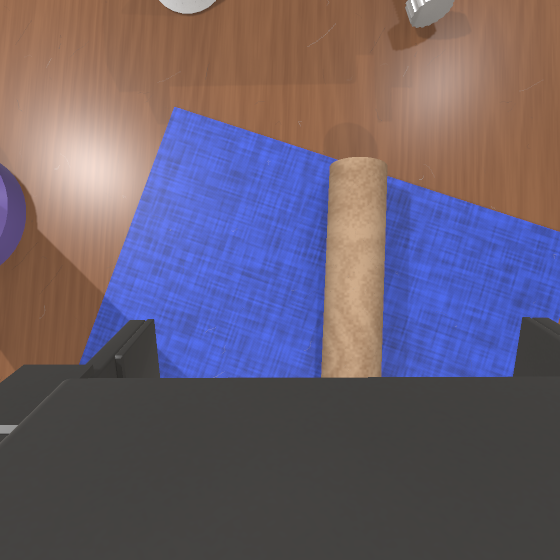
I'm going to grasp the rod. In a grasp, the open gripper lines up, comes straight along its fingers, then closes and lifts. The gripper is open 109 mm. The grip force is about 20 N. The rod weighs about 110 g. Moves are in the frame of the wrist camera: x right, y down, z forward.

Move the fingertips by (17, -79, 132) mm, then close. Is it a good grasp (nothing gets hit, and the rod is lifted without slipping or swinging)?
Yes
